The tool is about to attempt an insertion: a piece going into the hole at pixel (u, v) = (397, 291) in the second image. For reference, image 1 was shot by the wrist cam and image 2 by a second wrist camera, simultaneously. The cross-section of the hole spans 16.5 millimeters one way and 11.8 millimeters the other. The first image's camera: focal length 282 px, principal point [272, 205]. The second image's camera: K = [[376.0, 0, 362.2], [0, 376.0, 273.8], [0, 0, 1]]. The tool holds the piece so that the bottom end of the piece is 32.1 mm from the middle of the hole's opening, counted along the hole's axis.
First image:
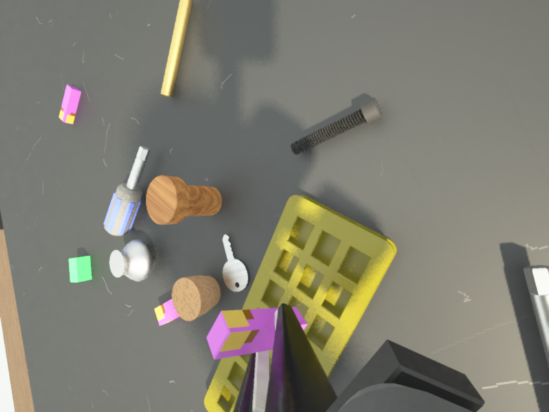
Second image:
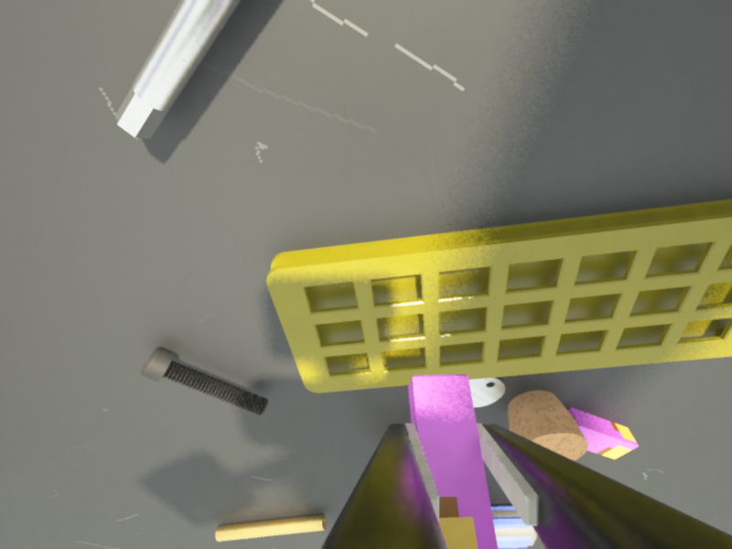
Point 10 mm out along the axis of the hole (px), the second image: [399, 312]

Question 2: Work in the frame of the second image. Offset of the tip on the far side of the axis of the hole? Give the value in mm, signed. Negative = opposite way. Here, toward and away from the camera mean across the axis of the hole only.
+6

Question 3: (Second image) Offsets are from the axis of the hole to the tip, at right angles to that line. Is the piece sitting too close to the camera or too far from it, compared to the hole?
Too far

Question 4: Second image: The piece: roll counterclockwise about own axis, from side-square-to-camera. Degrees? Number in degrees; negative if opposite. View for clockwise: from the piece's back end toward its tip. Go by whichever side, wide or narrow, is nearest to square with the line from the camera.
-11.9
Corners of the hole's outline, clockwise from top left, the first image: [332, 281], [351, 293], [338, 318], [320, 305]
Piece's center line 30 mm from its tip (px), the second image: [453, 510]
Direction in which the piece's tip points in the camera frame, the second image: [-0.02, -0.85, 0.52]

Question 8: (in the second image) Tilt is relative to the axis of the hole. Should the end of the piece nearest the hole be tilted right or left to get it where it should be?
left

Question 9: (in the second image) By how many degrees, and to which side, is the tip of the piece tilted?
3.0° to the right
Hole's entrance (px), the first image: [335, 300]
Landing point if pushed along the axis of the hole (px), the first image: [321, 305]
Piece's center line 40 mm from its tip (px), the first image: [219, 334]
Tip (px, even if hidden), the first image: [294, 326]

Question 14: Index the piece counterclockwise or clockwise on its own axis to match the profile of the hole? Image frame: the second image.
Counterclockwise
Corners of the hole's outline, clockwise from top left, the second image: [370, 280], [421, 275], [422, 302], [374, 307]
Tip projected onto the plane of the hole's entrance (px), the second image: [421, 301]

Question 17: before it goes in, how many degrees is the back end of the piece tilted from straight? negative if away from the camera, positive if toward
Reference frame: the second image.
-20.9°

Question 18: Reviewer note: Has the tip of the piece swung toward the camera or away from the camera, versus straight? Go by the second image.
The tip has swung 20.9° toward the camera.
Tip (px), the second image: [436, 379]
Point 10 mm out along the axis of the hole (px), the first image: [328, 305]

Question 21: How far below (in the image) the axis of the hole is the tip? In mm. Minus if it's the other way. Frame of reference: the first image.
+5

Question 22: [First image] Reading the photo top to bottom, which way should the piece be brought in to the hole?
Toward the top
